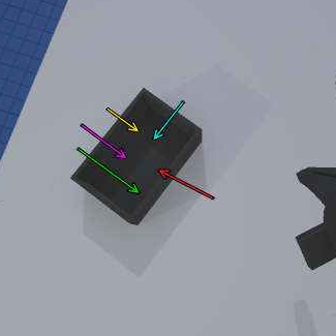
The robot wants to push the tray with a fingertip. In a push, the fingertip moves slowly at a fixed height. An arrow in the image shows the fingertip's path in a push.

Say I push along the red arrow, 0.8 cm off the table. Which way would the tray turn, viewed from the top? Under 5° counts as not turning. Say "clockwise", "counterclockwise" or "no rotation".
no rotation
